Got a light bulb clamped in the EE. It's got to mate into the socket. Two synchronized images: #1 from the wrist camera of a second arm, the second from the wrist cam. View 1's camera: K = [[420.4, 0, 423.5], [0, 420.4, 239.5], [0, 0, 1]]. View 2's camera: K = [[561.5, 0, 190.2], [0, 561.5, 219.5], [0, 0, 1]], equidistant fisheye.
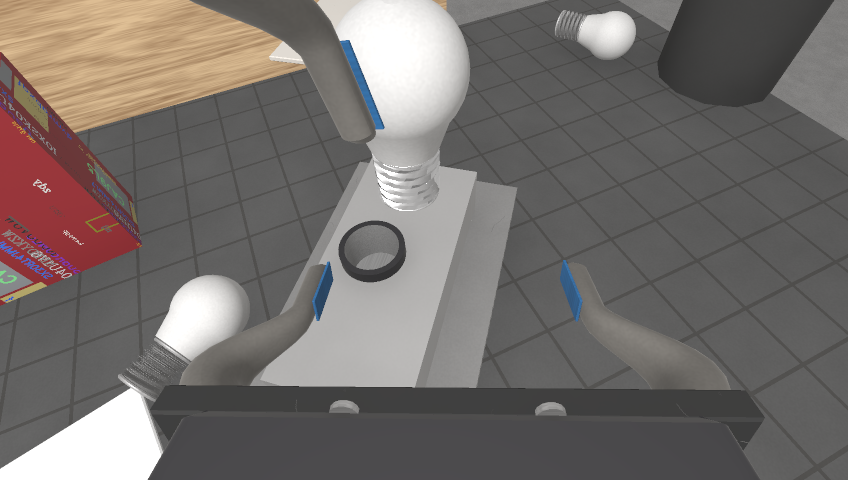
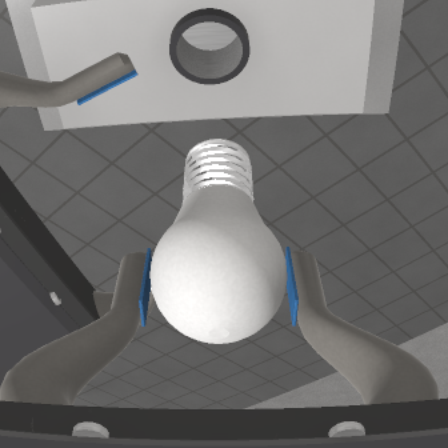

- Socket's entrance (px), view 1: [371, 246]
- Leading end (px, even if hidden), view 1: [409, 190]
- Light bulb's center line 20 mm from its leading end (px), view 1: [404, 131]
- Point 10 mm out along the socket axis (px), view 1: [366, 228]
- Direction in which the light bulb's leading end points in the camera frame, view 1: [0.03, 0.59, 0.81]
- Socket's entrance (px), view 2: [209, 51]
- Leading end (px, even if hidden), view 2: [217, 162]
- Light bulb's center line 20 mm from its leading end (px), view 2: [218, 221]
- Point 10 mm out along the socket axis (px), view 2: [209, 69]
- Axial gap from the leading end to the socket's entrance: 30.2 mm
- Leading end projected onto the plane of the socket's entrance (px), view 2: [216, 96]
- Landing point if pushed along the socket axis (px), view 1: [416, 252]

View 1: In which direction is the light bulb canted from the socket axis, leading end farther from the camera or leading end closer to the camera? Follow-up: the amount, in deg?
0.7 deg farther

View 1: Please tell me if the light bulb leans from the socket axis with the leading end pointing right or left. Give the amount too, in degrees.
1.1 deg left

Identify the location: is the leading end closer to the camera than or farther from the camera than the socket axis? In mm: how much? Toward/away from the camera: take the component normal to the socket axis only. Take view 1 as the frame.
6.0 mm closer

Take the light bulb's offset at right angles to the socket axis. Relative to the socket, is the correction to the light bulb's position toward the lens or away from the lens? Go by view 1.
Away from the lens

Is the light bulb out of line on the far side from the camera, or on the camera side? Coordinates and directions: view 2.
On the far side from the camera, 15.2 mm.

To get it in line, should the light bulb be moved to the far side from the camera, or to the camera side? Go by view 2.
To the camera side, 15.2 mm.
